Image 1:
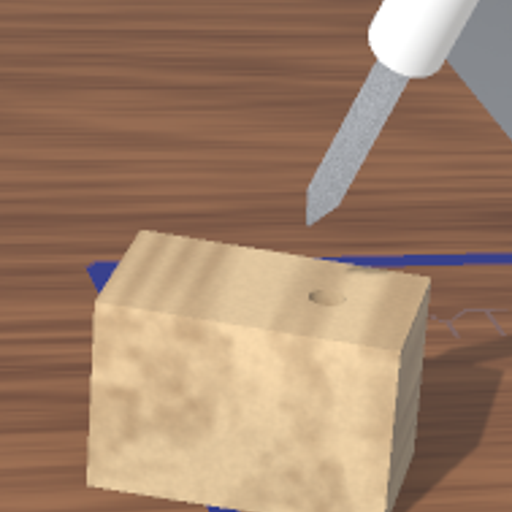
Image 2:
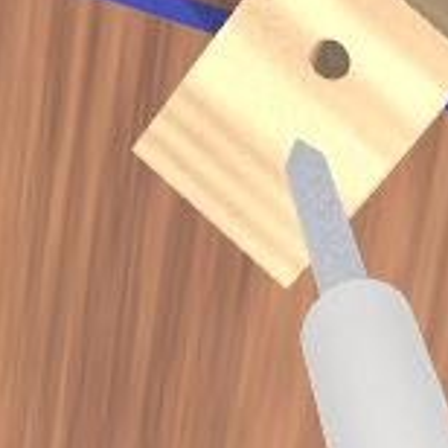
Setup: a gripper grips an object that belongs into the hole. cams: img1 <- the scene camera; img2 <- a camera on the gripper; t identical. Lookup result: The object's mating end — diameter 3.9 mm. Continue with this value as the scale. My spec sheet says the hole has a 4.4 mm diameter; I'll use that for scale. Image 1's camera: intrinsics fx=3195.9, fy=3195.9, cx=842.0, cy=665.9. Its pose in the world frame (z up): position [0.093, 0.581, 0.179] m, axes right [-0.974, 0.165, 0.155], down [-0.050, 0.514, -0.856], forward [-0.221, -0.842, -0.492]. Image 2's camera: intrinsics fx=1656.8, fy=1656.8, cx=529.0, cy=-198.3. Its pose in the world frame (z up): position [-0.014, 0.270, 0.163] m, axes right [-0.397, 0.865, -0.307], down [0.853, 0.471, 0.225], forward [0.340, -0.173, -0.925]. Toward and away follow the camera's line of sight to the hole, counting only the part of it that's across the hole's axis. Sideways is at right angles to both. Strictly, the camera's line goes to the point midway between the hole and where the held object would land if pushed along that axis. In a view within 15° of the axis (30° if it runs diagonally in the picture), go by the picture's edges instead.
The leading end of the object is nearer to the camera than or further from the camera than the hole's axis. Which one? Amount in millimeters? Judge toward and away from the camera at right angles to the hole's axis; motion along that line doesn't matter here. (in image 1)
nearer, 3 mm
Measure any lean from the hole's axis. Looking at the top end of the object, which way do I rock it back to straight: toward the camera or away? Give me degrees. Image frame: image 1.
Away from the camera, 30°
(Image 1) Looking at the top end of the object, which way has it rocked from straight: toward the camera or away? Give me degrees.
Toward the camera, 30°
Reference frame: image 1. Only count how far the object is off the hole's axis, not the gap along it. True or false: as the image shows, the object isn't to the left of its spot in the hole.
False
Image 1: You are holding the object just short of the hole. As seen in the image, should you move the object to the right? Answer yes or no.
Yes
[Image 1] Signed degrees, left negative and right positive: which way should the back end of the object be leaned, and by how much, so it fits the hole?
-15°
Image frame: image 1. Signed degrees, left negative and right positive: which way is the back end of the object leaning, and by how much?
+15°
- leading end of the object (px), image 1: (308, 223)
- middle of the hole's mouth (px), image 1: (327, 297)
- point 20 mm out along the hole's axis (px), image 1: (340, 136)
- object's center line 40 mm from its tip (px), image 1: (426, 8)
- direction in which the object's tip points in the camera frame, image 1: [-0.44, 0.45, 0.78]
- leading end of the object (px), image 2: (297, 141)
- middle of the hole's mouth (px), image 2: (329, 59)
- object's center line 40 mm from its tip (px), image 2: (372, 377)
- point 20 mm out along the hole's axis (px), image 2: (234, 143)
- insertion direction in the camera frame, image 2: [0.31, -0.23, 0.92]
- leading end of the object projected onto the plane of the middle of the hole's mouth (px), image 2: (343, 98)
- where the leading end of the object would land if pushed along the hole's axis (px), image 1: (301, 306)
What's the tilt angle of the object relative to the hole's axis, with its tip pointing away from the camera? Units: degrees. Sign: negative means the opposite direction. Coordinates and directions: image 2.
25
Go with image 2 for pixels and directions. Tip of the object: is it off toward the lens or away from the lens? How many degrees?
Away from the lens, 25°
